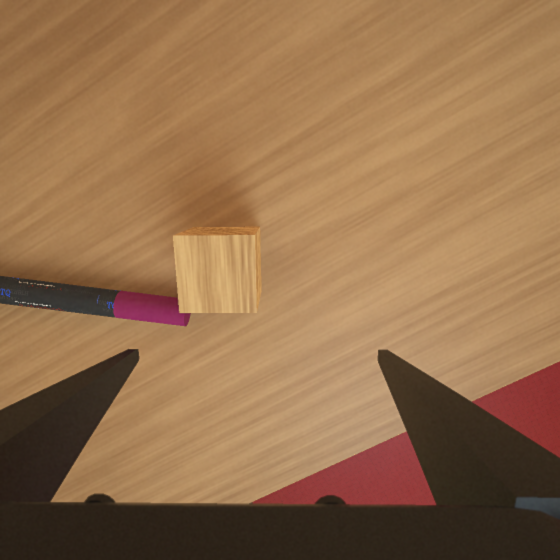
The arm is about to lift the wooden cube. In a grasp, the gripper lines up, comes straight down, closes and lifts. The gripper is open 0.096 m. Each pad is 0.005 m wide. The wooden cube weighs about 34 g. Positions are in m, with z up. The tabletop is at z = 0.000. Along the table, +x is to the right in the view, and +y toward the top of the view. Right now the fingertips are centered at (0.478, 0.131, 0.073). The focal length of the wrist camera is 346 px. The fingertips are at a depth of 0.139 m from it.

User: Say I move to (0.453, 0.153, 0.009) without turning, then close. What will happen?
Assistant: It's held firmly, and lifts cleanly.
